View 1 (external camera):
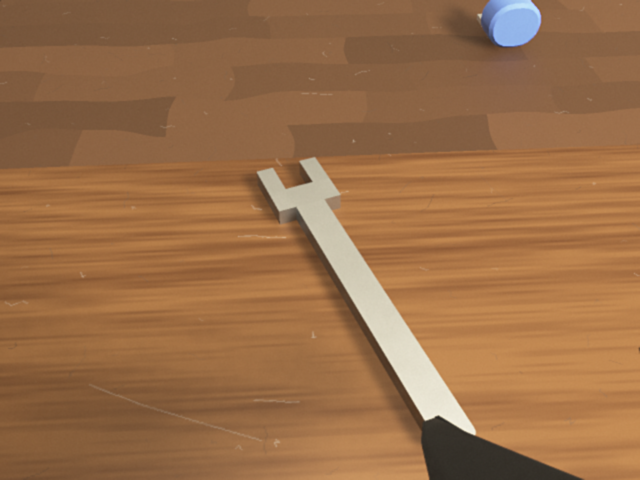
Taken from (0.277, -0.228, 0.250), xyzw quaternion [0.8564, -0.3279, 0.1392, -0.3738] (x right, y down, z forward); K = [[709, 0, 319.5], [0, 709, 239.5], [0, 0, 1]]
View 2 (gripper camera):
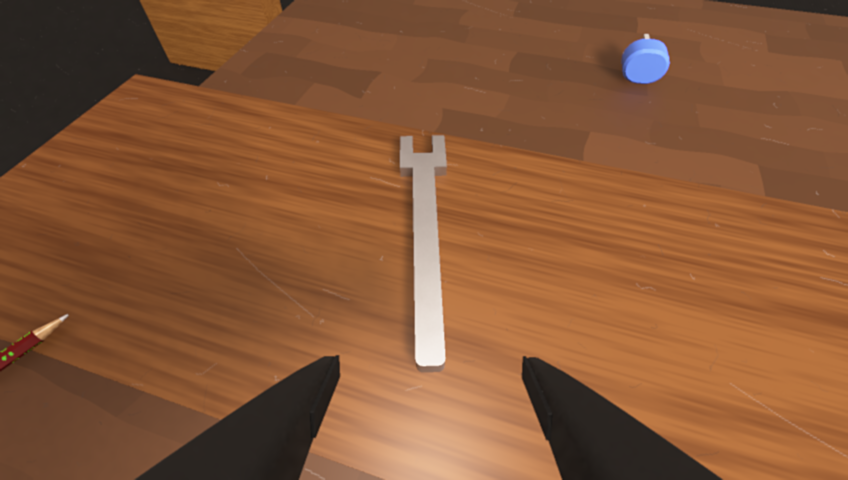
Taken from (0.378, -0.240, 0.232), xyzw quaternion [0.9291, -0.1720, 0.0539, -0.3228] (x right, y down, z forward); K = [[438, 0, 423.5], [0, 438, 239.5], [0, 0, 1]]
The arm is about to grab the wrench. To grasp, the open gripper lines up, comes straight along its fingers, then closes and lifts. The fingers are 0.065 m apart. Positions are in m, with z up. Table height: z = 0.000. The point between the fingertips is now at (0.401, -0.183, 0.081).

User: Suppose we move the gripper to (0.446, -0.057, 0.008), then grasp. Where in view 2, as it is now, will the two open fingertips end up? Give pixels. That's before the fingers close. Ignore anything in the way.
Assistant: (377, 218) and (473, 218)

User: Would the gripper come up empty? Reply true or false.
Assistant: false

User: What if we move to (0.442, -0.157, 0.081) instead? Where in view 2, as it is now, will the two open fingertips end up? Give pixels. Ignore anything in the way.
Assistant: (423, 275) and (581, 276)

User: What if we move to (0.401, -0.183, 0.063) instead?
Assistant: (348, 383) and (515, 384)

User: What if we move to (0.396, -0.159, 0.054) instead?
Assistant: (325, 345) and (474, 346)

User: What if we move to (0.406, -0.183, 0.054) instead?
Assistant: (363, 386) and (522, 388)

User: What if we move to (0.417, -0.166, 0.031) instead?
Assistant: (380, 363) and (516, 364)
